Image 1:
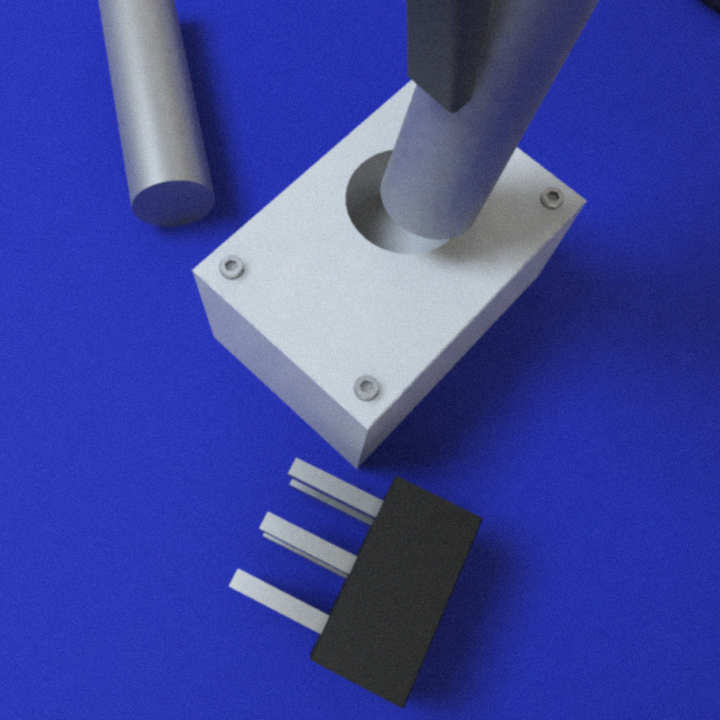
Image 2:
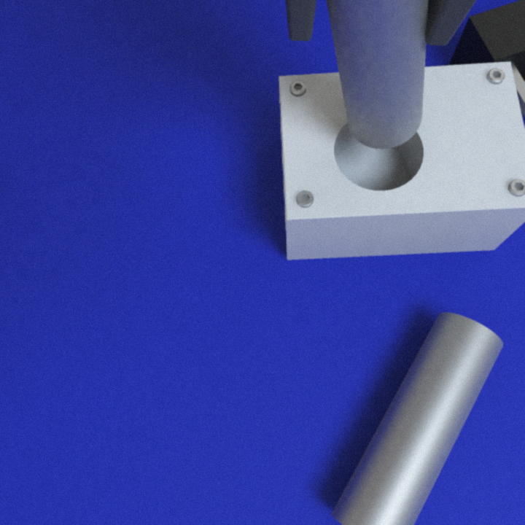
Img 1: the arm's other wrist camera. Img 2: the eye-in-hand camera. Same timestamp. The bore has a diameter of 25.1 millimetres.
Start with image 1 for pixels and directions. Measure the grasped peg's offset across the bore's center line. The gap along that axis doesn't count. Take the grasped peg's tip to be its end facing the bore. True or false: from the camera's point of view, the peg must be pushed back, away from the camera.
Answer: True
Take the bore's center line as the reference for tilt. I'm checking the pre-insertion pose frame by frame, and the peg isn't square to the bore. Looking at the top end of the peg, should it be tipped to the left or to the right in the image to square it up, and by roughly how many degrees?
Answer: To the left, about 6°
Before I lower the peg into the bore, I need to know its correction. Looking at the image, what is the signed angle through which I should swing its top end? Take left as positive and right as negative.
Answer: 6°
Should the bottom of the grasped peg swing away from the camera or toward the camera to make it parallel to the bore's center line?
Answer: Away
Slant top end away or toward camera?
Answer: toward
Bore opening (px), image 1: [405, 200]
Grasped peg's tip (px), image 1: [429, 197]
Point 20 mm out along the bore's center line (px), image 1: [419, 140]
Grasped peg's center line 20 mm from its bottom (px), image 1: [463, 123]
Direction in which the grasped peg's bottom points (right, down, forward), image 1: [-0.20, 0.45, 0.87]
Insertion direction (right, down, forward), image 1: [-0.06, 0.34, 0.94]
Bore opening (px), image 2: [378, 150]
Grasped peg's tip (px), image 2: [384, 116]
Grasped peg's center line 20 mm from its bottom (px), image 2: [381, 69]
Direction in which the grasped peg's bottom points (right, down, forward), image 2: [0.25, 0.31, 0.92]
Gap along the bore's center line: 8.1 mm
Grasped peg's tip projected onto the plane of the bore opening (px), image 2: [379, 132]
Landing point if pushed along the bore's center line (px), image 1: [423, 219]
